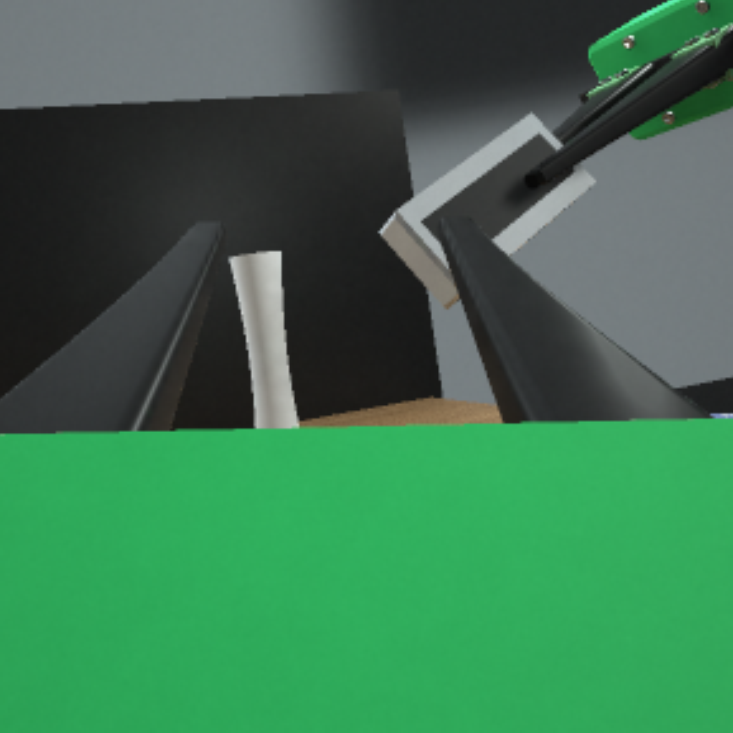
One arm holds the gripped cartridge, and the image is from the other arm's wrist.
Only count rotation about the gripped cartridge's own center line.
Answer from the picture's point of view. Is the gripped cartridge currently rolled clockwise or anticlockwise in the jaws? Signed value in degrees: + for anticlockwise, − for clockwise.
18
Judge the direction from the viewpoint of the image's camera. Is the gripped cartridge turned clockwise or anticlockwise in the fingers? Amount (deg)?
18° anticlockwise
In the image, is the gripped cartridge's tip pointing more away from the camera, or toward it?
Toward
